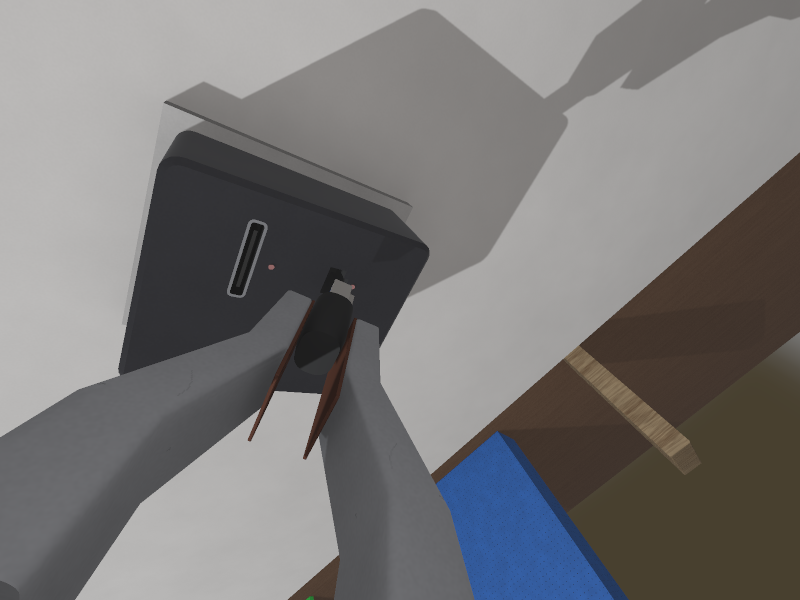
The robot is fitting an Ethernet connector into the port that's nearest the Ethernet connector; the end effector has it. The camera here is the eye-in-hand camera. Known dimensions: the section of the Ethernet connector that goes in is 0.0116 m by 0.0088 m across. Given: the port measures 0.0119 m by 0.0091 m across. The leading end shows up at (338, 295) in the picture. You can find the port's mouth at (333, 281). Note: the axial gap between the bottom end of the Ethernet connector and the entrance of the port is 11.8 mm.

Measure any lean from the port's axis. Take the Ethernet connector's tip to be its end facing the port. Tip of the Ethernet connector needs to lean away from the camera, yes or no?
No
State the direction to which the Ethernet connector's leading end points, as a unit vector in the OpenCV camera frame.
[0.00, -0.44, 0.90]
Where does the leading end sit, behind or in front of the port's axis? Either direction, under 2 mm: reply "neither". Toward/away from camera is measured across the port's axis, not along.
neither
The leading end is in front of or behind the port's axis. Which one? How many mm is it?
in front, 1.5 mm
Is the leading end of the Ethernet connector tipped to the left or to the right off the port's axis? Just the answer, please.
right
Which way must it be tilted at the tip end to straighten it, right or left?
left
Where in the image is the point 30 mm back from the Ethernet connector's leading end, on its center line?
(322, 338)
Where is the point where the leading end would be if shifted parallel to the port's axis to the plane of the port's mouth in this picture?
(331, 279)
